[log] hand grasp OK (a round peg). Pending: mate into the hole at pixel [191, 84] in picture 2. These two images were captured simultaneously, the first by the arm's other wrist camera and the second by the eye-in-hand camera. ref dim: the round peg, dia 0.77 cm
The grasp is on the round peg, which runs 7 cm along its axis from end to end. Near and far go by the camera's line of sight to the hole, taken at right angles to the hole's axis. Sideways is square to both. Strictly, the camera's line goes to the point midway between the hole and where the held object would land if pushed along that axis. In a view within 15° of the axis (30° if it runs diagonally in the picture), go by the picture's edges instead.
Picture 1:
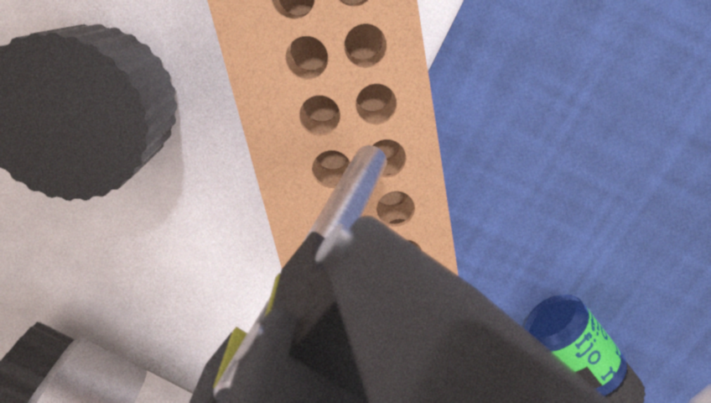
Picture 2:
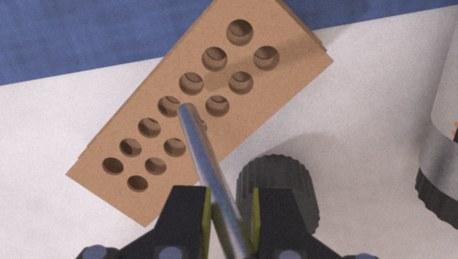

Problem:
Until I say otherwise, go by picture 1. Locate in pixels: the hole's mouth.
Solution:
[386, 158]
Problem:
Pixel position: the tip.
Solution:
[371, 159]
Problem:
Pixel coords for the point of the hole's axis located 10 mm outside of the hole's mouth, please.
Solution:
[389, 170]
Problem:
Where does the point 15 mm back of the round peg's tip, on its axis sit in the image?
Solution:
[353, 192]
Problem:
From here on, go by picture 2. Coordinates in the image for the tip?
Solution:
[186, 110]
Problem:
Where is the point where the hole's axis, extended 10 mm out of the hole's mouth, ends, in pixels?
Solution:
[187, 94]
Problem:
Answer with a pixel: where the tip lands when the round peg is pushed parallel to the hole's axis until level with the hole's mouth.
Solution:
[191, 97]
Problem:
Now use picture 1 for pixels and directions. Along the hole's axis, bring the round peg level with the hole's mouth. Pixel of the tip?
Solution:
[368, 144]
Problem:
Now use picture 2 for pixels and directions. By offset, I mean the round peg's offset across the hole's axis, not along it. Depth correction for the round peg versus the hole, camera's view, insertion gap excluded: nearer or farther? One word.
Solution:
nearer
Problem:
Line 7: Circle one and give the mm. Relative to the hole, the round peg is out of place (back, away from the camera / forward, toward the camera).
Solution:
Back, away from the camera, 5.5 mm
